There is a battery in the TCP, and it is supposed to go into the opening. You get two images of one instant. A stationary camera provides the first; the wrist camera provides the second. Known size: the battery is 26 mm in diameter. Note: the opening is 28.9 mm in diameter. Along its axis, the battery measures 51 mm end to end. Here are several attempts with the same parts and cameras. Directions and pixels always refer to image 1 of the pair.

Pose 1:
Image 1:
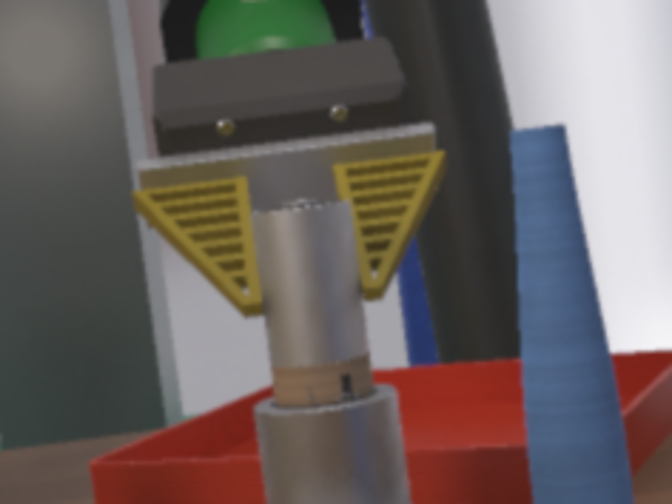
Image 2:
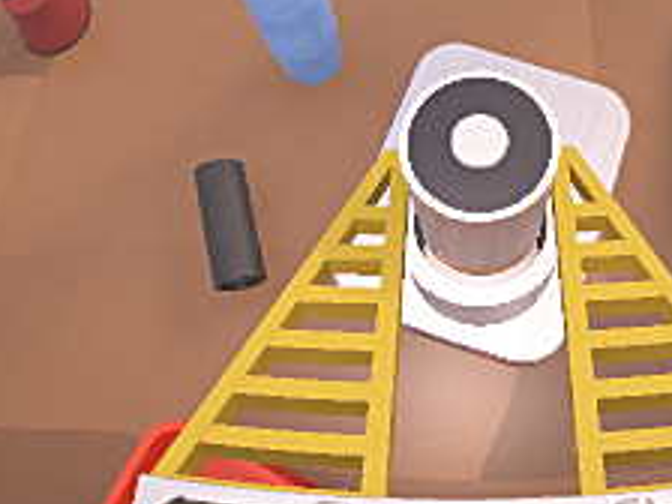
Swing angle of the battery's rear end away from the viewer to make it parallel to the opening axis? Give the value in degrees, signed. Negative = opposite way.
-0.2
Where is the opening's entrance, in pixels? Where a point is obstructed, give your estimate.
(325, 397)
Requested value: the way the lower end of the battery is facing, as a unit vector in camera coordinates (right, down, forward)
[0.13, 0.99, 0.05]

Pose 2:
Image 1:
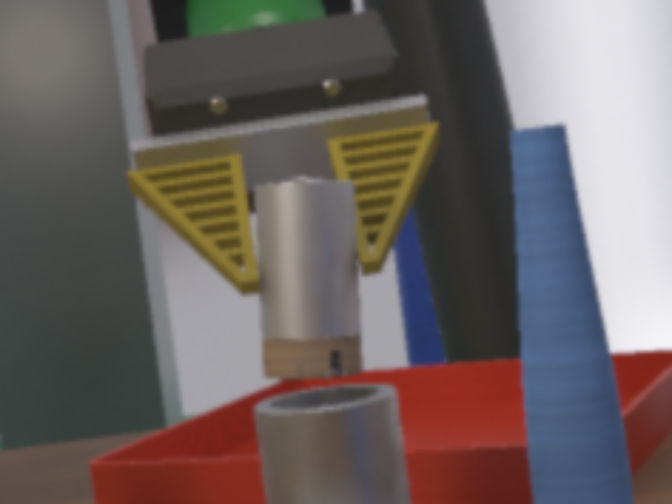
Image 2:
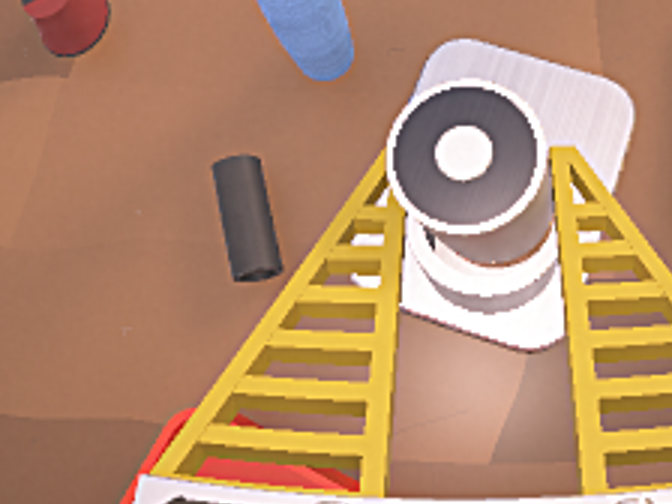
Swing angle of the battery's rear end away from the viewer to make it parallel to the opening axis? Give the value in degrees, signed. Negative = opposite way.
-3.3
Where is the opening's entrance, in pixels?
(325, 397)
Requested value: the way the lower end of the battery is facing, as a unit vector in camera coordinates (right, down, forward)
[0.05, 1.00, -0.01]

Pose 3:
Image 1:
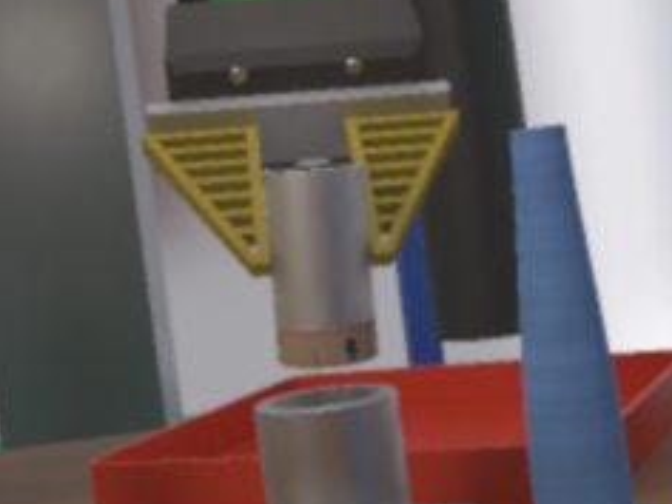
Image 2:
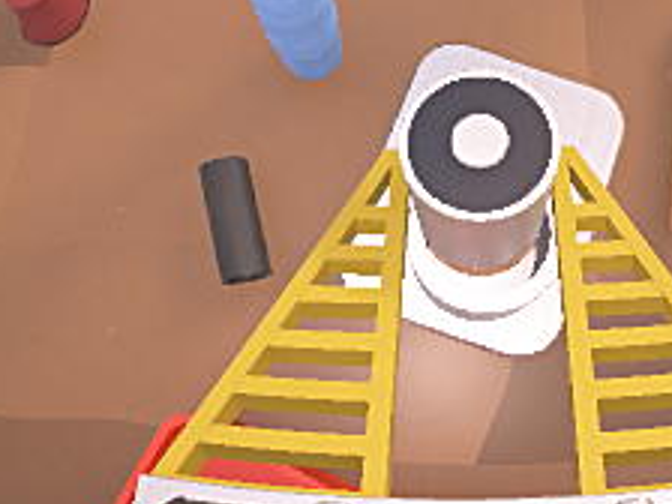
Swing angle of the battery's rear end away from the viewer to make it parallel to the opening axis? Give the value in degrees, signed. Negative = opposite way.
+3.8
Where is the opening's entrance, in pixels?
(325, 397)
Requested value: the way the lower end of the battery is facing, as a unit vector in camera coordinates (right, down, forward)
[0.08, 0.99, 0.12]

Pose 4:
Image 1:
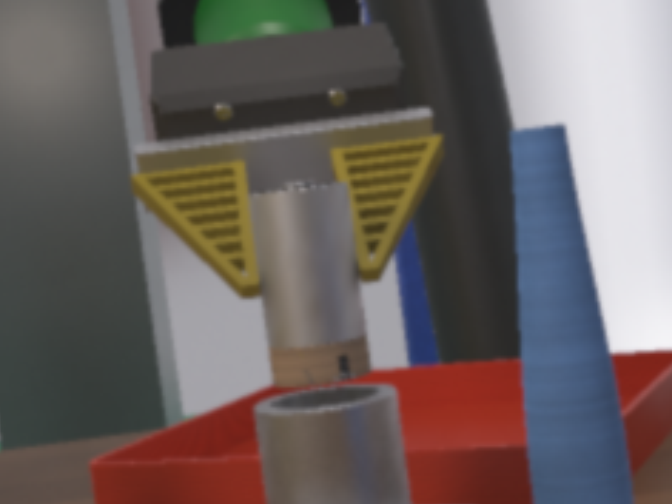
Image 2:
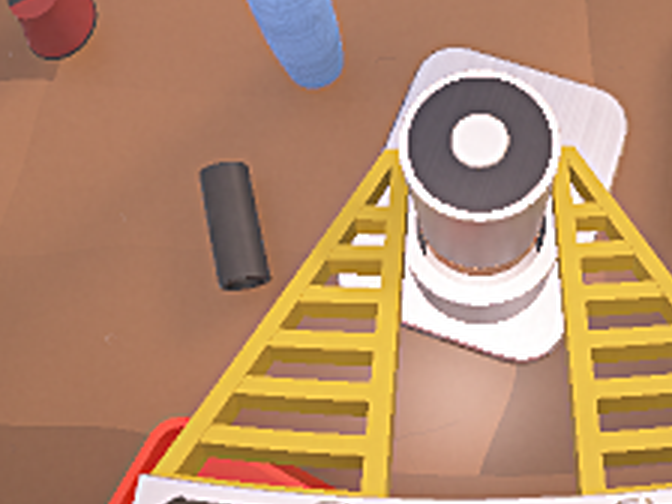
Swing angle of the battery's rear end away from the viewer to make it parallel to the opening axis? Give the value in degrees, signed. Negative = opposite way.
0.0
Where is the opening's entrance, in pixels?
(325, 397)
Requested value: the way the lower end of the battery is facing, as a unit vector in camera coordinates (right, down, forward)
[0.13, 0.99, 0.05]
